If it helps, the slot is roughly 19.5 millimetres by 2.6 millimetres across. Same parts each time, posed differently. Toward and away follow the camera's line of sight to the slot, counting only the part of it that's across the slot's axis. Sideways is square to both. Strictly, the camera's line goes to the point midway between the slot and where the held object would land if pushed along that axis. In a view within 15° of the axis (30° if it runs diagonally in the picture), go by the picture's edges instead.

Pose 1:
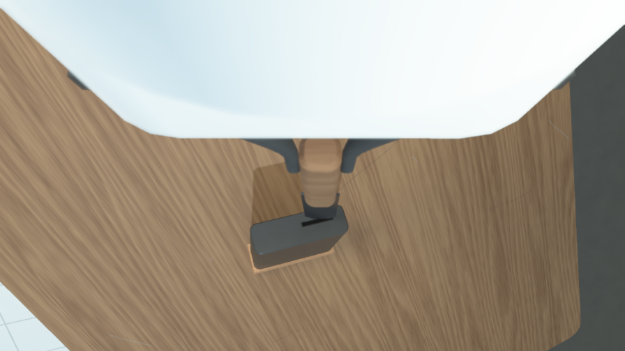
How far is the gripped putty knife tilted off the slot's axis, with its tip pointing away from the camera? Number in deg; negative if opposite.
8
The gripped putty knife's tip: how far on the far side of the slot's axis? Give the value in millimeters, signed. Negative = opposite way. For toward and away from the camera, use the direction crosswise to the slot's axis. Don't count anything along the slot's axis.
1.8
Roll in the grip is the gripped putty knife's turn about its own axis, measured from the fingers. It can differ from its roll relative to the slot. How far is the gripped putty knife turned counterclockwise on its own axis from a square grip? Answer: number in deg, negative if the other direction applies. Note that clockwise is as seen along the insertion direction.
-1
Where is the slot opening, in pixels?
(317, 220)
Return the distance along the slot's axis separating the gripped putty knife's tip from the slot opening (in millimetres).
1.6

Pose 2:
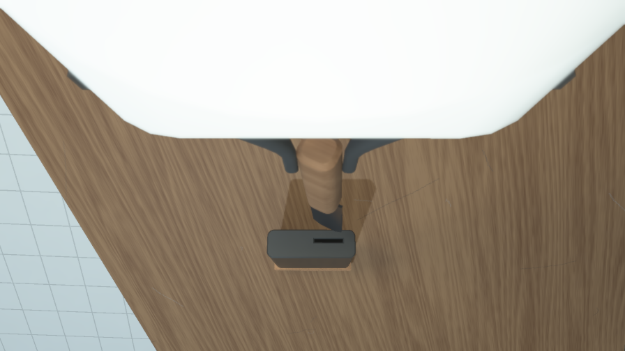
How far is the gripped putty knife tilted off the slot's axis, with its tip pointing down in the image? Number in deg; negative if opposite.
1
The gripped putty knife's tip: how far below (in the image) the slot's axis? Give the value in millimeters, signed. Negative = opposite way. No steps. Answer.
-3.0
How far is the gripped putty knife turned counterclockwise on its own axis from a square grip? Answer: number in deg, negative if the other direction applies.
-26
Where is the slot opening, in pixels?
(328, 240)
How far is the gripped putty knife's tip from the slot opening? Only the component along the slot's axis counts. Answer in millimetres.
Unclear from nearly end-on: roughly 25 to 55 mm. A side view would help.

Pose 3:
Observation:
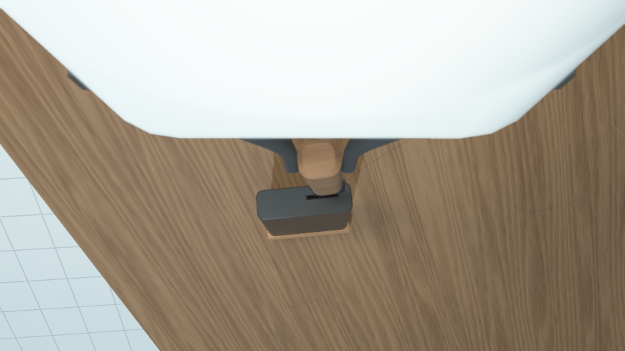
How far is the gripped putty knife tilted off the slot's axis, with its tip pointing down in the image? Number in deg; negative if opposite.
-9
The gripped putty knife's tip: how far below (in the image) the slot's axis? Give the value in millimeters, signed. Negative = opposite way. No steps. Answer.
-0.6
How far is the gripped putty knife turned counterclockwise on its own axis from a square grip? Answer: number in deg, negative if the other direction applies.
8
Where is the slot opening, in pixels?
(322, 195)
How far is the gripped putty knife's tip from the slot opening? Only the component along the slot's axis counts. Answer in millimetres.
Unclear from nearly end-on: roughly 0 to 25 mm. A side view would help.
